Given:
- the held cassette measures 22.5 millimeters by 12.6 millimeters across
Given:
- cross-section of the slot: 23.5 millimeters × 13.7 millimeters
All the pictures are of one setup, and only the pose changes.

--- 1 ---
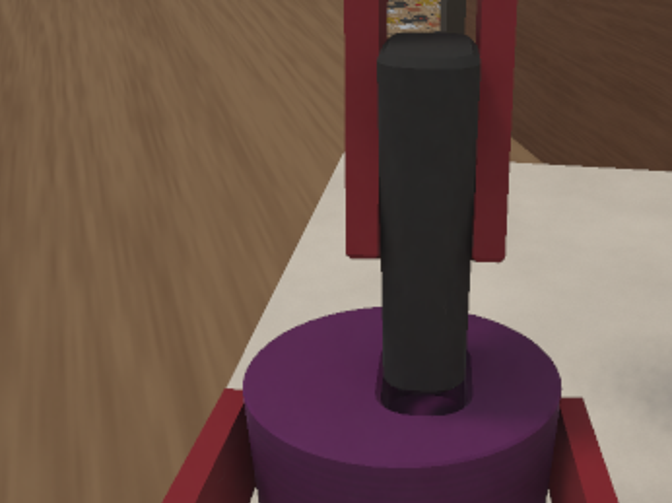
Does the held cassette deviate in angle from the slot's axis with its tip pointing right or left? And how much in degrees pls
0°

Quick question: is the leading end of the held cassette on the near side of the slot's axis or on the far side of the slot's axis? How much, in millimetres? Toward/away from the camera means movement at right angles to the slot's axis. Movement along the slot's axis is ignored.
0.0 mm
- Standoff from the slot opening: 2.5 mm

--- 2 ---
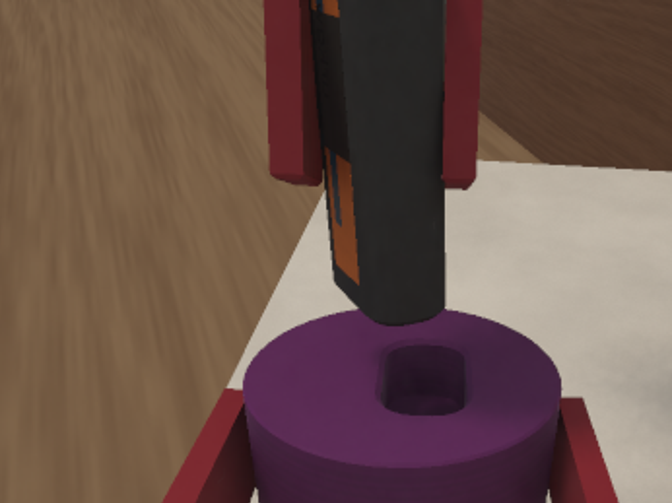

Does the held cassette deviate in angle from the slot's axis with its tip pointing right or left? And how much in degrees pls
2° right

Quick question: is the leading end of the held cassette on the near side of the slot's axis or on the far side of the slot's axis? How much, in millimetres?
1.7 mm to the far side
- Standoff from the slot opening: 12.6 mm

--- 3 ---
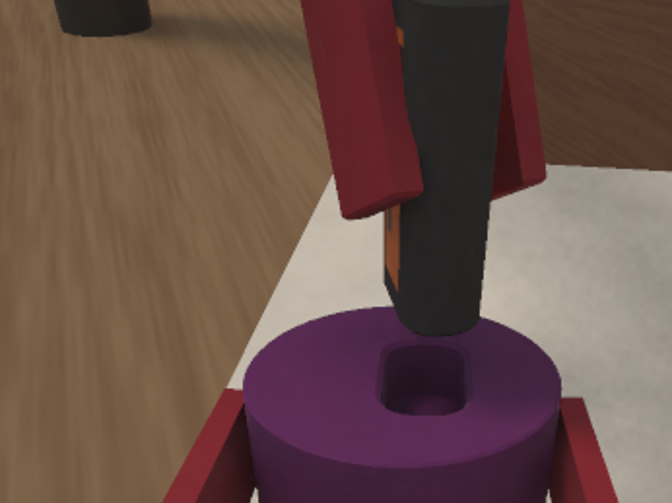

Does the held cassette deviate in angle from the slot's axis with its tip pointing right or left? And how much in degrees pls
2° left

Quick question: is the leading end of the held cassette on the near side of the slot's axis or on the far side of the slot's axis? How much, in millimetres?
6.3 mm to the far side
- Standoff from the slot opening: 9.5 mm

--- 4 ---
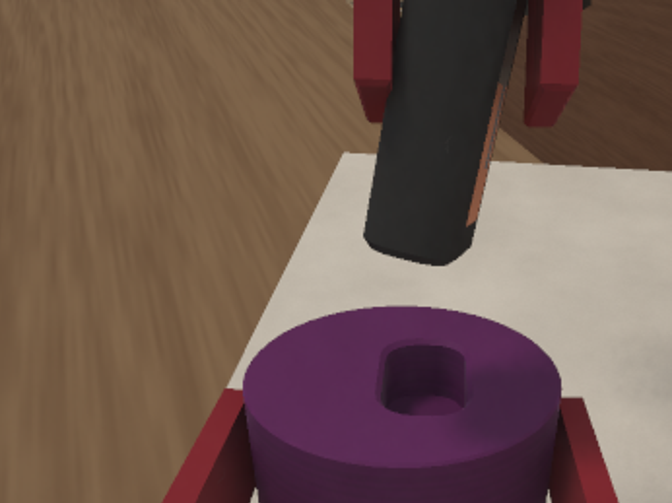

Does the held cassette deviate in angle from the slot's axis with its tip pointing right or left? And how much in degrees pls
11° left

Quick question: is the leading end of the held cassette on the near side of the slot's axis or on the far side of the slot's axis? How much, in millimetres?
7.2 mm to the near side
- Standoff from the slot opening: 23.8 mm

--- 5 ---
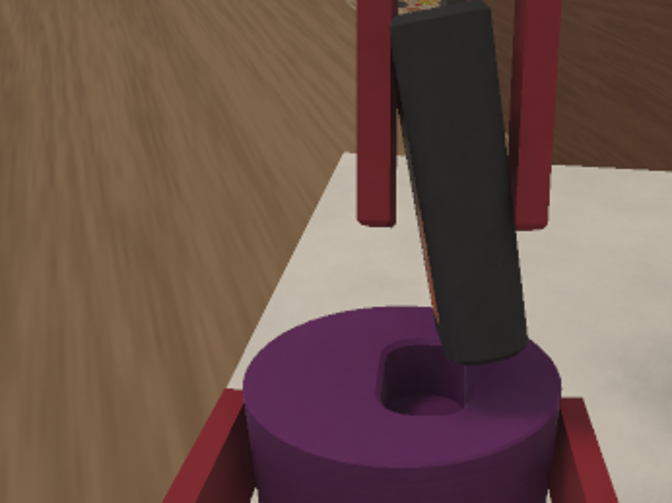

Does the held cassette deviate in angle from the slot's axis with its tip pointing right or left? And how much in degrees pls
11° right

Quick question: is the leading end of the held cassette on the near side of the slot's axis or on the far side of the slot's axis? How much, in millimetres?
0.5 mm to the near side
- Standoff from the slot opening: 6.8 mm

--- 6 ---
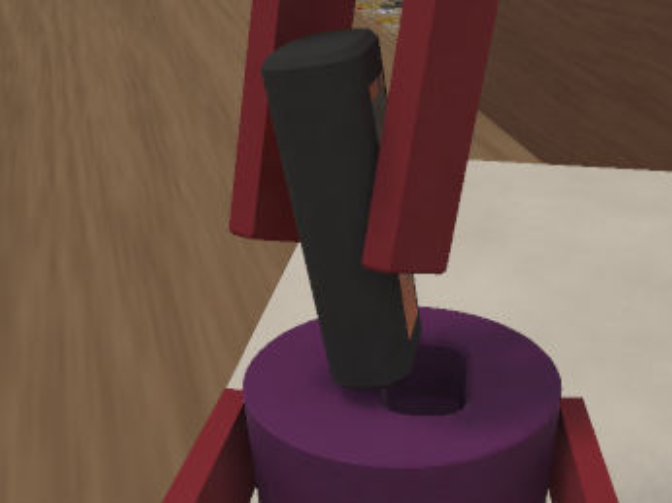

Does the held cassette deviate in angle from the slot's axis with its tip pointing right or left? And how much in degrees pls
8° right

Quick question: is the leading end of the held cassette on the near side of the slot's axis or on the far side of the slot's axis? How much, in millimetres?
0.7 mm to the far side
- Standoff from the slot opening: 2.7 mm

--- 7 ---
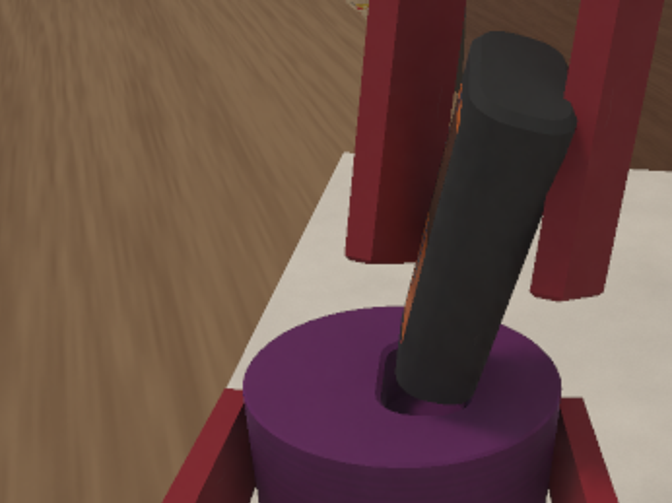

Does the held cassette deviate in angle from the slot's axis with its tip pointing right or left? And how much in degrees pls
12° left

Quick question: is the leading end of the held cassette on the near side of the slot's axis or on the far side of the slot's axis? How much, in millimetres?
1.0 mm to the near side
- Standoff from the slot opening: 3.8 mm

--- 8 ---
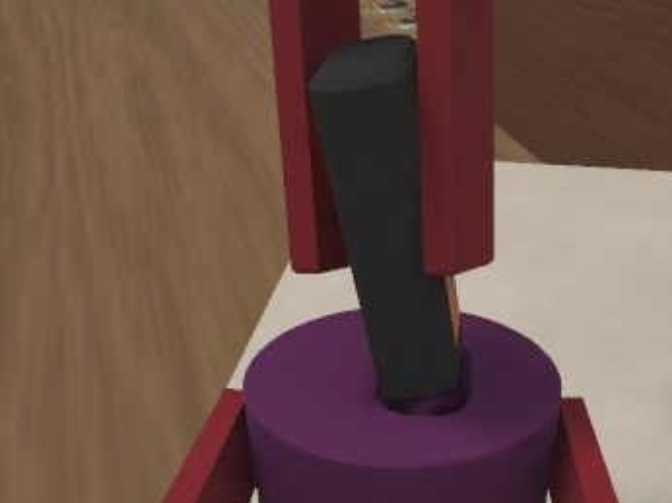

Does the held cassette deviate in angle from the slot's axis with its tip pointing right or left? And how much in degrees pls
10° right

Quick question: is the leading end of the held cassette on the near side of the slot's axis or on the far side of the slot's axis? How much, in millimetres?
0.3 mm to the near side
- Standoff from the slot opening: 2.1 mm
